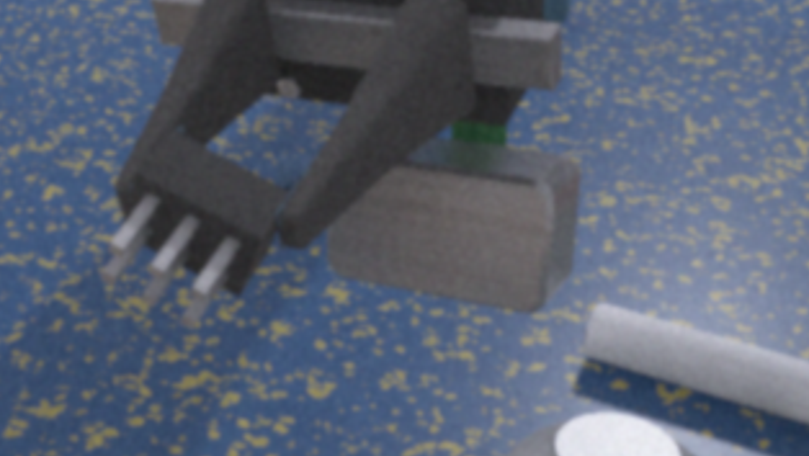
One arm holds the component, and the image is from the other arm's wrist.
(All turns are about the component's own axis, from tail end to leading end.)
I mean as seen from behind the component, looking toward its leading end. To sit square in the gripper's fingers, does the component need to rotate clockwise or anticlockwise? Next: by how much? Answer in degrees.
26° clockwise
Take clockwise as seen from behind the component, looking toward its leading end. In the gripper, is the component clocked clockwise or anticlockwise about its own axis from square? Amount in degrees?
26° anticlockwise
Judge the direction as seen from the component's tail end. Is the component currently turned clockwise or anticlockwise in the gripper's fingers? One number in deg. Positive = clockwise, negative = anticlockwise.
-26
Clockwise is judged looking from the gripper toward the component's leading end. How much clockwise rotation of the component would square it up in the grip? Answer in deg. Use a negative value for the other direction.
26
